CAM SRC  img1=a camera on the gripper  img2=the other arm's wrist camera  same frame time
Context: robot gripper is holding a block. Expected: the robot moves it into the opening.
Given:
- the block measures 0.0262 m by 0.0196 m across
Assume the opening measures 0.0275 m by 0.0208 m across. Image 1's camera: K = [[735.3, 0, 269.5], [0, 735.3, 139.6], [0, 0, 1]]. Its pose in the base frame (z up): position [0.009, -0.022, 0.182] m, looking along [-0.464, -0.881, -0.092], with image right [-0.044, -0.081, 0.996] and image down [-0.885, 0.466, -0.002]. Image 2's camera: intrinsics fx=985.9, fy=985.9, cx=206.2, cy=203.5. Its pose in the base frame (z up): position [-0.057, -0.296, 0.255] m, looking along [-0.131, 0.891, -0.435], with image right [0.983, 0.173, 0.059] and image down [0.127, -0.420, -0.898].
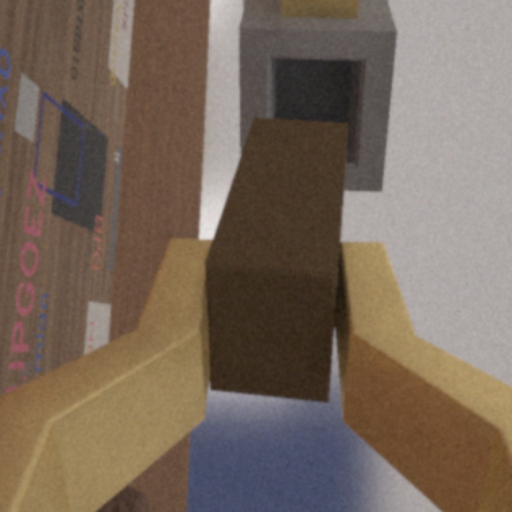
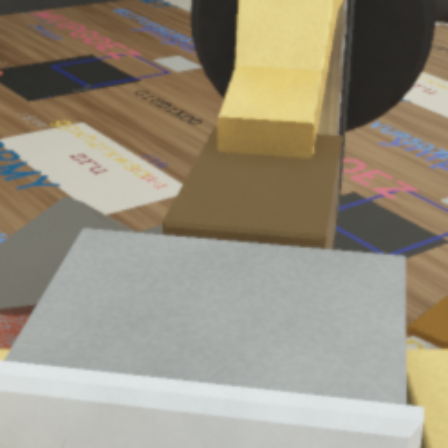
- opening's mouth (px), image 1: [314, 114]
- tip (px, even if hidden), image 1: [299, 173]
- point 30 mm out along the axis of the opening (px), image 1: [315, 178]
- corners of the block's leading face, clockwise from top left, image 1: [257, 118], [345, 124], [339, 225], [257, 218]
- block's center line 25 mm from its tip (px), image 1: [286, 241]
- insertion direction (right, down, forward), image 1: [0.05, -0.47, 0.88]
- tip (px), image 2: [241, 284]
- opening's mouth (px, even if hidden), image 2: [238, 354]
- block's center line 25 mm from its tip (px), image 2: [260, 223]
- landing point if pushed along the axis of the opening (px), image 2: [217, 370]
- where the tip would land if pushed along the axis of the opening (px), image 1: [300, 125]
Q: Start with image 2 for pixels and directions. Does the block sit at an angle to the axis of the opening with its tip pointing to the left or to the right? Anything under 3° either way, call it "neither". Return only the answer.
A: neither
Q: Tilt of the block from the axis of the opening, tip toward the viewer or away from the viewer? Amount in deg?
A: 5° toward
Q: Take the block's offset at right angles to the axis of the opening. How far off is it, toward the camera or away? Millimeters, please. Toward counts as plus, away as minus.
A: -3.7 mm
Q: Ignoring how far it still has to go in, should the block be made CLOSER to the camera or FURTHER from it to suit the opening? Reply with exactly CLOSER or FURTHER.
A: CLOSER
